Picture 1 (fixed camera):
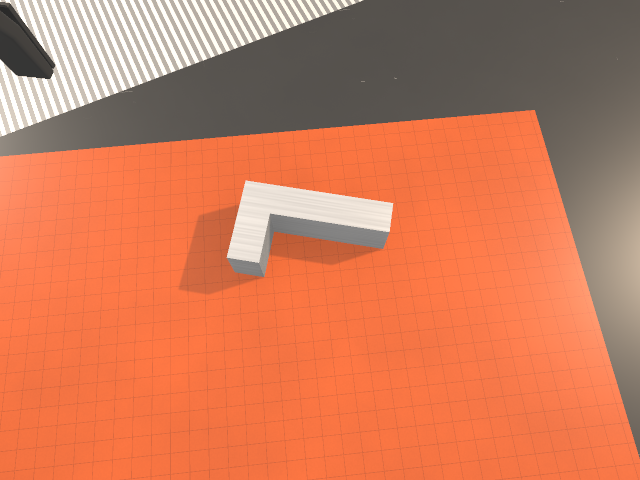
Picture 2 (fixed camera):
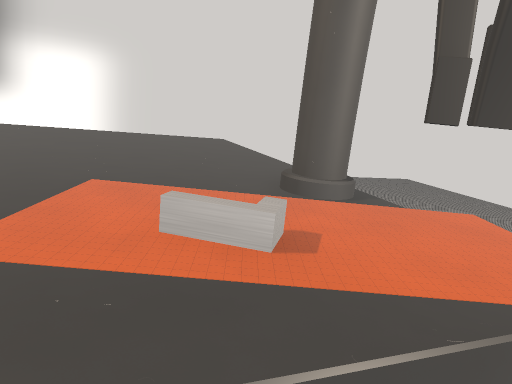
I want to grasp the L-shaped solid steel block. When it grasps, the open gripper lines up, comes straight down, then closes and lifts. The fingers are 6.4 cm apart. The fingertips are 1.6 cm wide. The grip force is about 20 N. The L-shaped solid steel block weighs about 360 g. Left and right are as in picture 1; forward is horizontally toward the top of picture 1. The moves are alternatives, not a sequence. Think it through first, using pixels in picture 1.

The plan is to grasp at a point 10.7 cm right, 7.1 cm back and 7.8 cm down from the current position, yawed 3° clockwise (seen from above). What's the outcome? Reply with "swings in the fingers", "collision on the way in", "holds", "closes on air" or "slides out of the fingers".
Open fingertips: (289, 273) and (312, 168)
Their height above the table: 1.3 cm
Way in: clear.
The fingers overlap it by 1.3 cm from their tips.
Width at the pads: 1.6 cm
Once gripped, the pads press on it head-on.
Weight: about 360 g
Center of mass: (300, 222), 0.5 cm horizontally from the middle of where it's gripped
The pads can hold that.
Answer: holds

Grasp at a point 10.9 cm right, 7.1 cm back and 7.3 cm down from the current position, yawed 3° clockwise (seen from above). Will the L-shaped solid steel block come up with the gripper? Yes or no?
Open fingertips: (295, 270) and (316, 162)
Their height above the table: 1.8 cm
Way in: clear.
The fingers overlap it by 0.8 cm from their tips.
Width at the pads: 1.6 cm
Once gripped, the pads press on it head-on.
Weight: about 360 g
Center of mass: (300, 222), 0.6 cm horizontally from the middle of where it's gripped
The pads can hold that.
Answer: Yes
